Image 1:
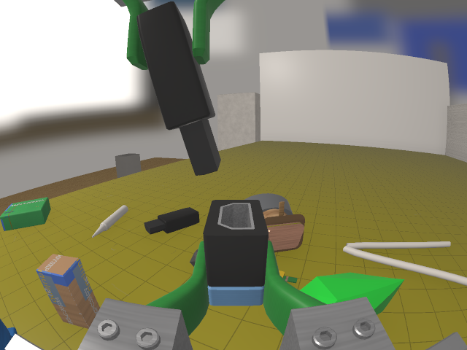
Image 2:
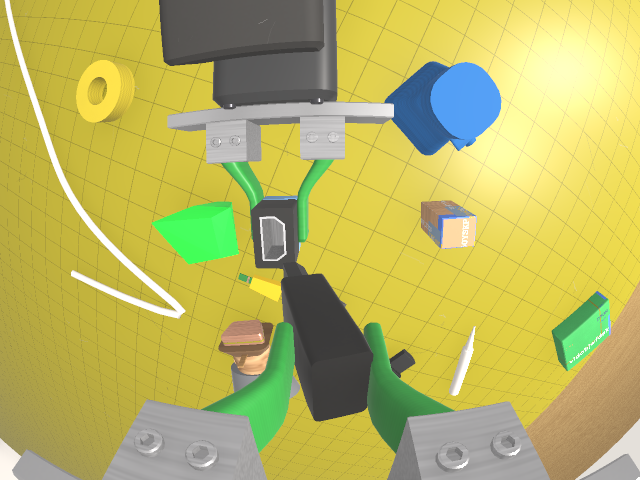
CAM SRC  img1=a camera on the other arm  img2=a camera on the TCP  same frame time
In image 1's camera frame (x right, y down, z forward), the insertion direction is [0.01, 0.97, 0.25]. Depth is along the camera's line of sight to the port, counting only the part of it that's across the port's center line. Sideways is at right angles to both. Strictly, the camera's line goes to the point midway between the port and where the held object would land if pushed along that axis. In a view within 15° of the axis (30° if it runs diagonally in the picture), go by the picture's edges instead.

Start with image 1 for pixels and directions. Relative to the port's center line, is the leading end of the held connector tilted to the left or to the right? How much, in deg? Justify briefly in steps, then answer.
Leading end at (209, 168)
50 mm back along its center line: (166, 30)
If it were straight, that would be at (207, 21)
The difference has a component of 41.8 px to the left
At about 2.97 px/mm, that's 41.8 / 2.97 = 14.1 mm
Its rear end leans asin(14.1 / 50) = 16° that way, so its leading end points to the right
Answer: right, 16°
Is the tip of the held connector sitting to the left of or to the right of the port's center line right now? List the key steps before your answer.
Leading end at (209, 168), port at (235, 214)
Gap along the axis ≈ 11.0 mm
Pushed straight in, it lands at (210, 199)
Its miss has a component of 24.9 px to the left
Scale that way ≈ 3.15 px/mm
Offset = 24.9 / 3.15 = 7.9 mm
Answer: left
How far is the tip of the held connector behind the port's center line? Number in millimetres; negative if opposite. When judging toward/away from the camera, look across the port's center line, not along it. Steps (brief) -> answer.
Image 1: leading end at (209, 168), port at (235, 214)
Image 2: leading end at (294, 282), port at (273, 239)
Let g be the gap along the axis, d the offset away from image 1's camera, and s the offset to the right in image 1
s ≈ -7.9 mm
In image 1 it looks 15.2 mm out along the axis: 0.91 g + 0.41 d + 0.03 s = 15.2
In image 2 it looks 10.1 mm out along the axis: 0.36 g + 0.77 d + 0.52 s = 10.1
Solving: g = 11.0 mm, d = 13.3 mm
Answer: 13.3
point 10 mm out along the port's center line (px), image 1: (235, 181)
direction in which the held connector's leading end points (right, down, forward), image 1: [0.29, 0.93, 0.24]
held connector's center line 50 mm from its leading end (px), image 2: (335, 375)
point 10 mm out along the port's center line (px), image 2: (268, 248)
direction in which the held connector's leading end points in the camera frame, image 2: [-0.26, -0.30, 0.92]
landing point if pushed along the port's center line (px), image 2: (297, 269)
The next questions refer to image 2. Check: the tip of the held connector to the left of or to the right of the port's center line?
right
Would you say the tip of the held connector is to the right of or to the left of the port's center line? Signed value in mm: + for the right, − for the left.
12.8
